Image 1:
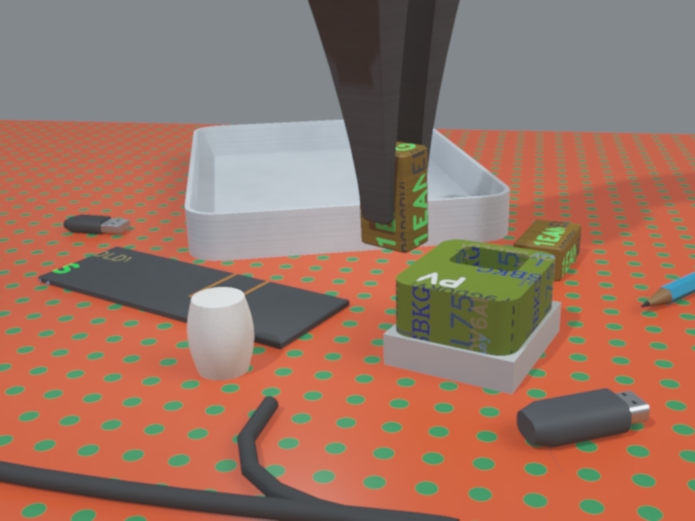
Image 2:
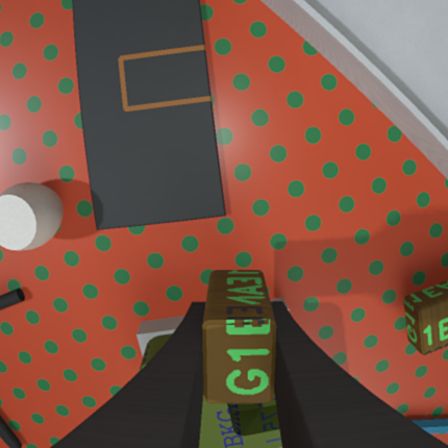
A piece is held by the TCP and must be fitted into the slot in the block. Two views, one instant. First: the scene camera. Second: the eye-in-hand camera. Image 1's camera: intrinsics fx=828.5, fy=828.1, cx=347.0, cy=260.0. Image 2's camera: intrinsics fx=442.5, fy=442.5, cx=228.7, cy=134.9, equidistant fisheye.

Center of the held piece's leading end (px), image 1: (394, 242)
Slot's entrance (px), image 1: (489, 258)
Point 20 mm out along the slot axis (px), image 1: (491, 208)
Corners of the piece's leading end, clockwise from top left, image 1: (362, 243), (384, 232), (427, 242), (405, 253)
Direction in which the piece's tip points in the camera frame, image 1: [0.05, 0.93, 0.38]
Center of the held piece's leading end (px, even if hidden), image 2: (236, 303)
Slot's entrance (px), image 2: (257, 404)
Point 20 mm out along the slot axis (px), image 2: (264, 438)
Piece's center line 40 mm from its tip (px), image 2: (239, 365)
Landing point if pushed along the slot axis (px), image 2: (236, 303)
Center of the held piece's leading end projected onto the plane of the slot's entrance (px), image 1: (394, 243)
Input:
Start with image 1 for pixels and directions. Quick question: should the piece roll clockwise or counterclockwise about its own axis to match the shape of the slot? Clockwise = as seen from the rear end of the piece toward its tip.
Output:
Counterclockwise
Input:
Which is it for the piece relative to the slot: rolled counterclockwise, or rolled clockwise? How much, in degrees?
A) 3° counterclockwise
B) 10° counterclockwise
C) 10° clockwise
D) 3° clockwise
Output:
C
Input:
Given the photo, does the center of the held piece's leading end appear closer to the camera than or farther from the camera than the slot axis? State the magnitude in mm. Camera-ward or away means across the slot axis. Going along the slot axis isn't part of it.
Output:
Farther, 15.6 mm
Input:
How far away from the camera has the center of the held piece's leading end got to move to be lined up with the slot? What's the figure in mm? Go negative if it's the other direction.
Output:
-15.6
